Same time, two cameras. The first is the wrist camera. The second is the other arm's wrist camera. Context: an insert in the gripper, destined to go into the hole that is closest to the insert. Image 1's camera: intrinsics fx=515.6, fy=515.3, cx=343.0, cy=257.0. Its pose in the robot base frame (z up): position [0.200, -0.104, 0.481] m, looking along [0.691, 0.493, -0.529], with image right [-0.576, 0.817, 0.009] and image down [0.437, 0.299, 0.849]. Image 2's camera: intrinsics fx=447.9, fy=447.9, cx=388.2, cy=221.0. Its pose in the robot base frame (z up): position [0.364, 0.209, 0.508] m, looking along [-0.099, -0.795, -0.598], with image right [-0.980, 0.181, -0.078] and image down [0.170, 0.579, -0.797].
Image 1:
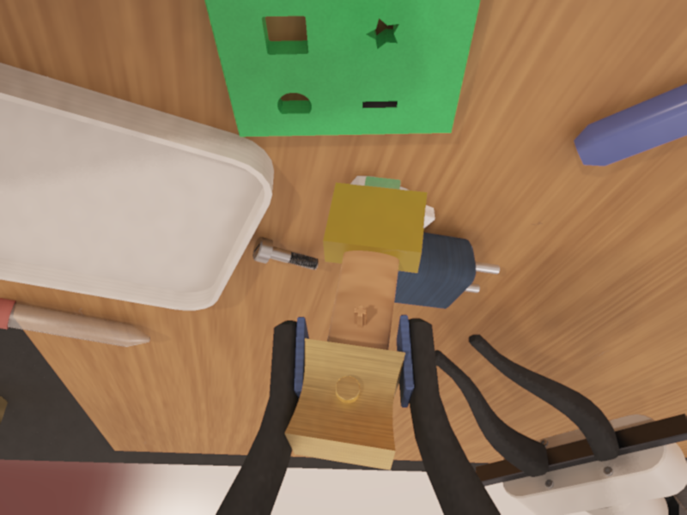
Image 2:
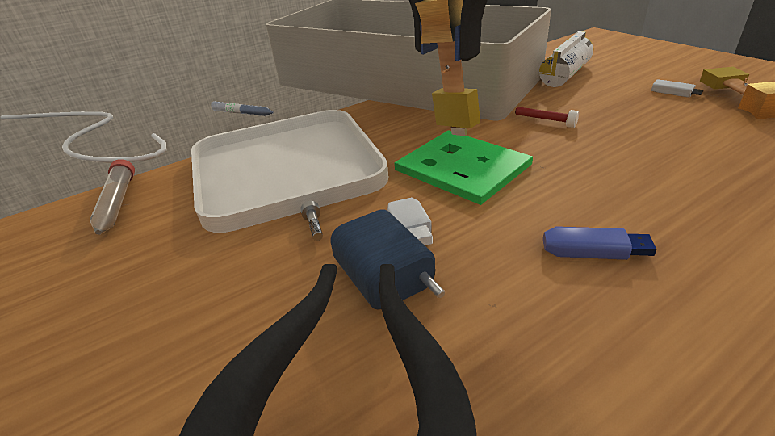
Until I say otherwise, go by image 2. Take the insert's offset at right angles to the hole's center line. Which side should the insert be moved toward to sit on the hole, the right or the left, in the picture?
right
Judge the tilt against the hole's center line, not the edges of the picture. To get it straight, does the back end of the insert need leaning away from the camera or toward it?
Toward the camera
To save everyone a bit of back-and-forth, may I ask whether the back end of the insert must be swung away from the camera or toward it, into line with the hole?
Toward
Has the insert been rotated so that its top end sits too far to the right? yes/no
no
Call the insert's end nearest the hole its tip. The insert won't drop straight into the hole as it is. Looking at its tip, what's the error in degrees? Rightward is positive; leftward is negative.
+7.6°
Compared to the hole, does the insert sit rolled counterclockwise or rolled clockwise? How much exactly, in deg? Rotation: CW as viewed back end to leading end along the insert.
0.4° counterclockwise
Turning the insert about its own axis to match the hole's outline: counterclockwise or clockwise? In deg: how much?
0.4° clockwise
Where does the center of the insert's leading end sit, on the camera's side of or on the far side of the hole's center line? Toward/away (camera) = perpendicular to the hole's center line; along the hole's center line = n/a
camera's side
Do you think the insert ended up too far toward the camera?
Yes
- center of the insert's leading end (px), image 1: (383, 179)
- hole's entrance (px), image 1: (379, 104)
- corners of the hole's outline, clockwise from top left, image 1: (362, 101), (397, 100), (397, 107), (362, 108)
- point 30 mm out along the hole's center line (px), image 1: (384, 177)
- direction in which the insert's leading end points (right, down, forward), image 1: [0.16, -0.84, 0.53]
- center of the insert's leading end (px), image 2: (459, 134)
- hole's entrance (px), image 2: (460, 174)
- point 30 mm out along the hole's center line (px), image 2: (461, 132)
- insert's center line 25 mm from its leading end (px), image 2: (454, 93)
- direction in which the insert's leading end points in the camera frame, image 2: [0.19, 0.85, 0.49]
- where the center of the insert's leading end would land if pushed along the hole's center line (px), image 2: (458, 176)
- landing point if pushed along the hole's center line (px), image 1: (378, 109)
